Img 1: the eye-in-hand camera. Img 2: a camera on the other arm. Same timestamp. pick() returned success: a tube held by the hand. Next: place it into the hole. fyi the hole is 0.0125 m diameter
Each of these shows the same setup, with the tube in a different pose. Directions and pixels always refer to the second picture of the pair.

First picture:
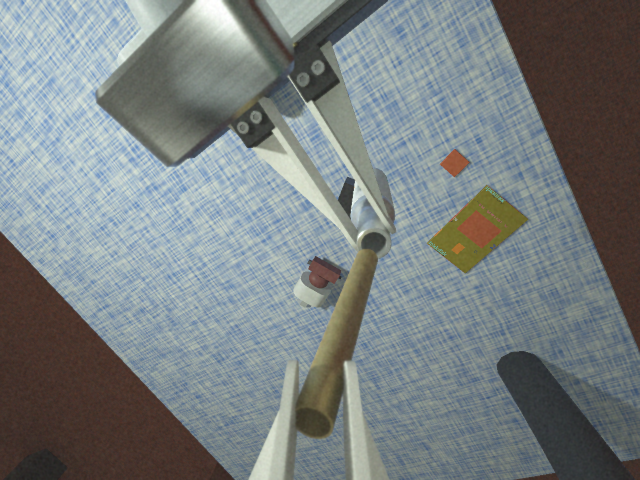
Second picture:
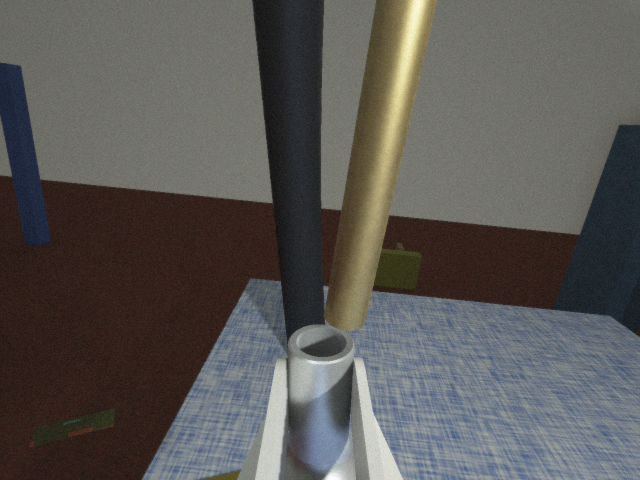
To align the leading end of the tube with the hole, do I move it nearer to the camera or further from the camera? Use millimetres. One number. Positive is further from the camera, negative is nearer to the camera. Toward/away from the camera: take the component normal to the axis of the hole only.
-3.1
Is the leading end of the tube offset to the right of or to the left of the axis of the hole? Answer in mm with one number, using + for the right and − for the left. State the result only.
+5.6
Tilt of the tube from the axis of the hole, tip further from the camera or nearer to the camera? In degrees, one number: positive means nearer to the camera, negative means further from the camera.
-5

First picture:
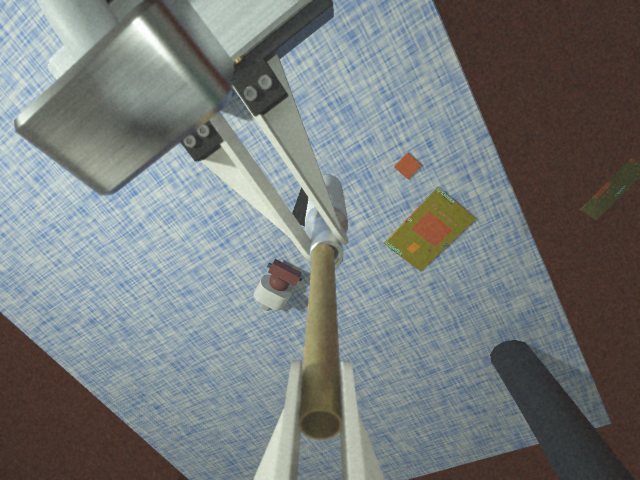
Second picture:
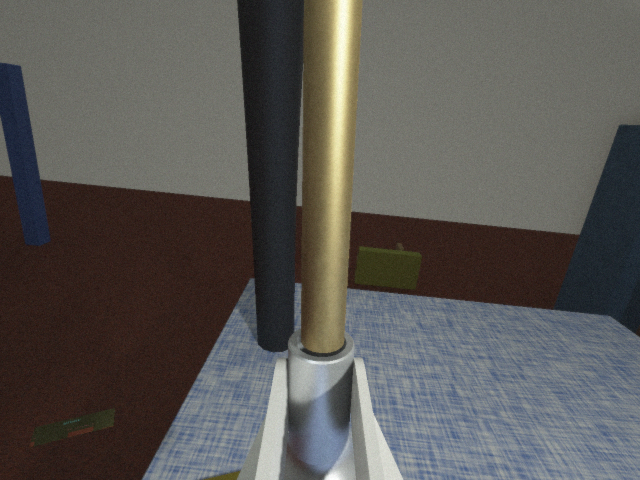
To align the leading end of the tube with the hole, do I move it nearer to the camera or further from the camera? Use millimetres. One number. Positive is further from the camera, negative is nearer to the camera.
+2.6
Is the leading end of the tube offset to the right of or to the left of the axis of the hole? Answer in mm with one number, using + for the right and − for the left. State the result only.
+0.3
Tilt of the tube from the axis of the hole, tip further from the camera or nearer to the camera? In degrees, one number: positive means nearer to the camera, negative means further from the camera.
0

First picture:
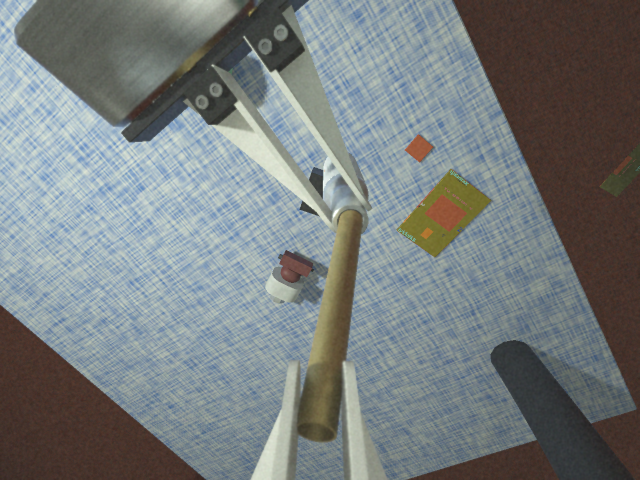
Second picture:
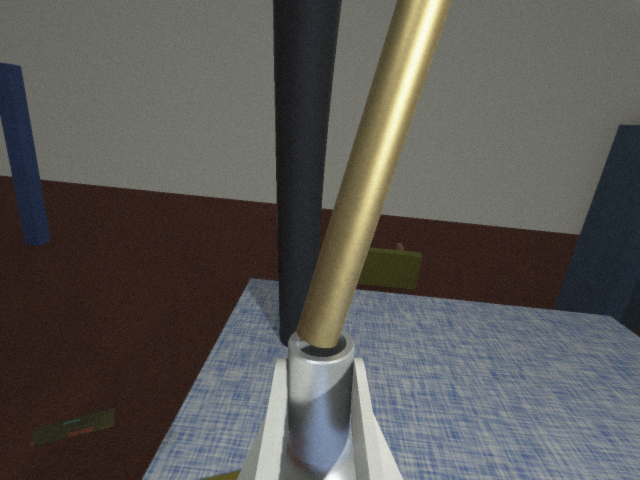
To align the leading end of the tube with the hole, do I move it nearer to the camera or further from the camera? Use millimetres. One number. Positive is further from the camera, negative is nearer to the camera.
+1.4
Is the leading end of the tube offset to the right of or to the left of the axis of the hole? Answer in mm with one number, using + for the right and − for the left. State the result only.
-1.1
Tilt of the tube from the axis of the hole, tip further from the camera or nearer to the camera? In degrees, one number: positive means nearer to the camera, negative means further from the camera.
+6
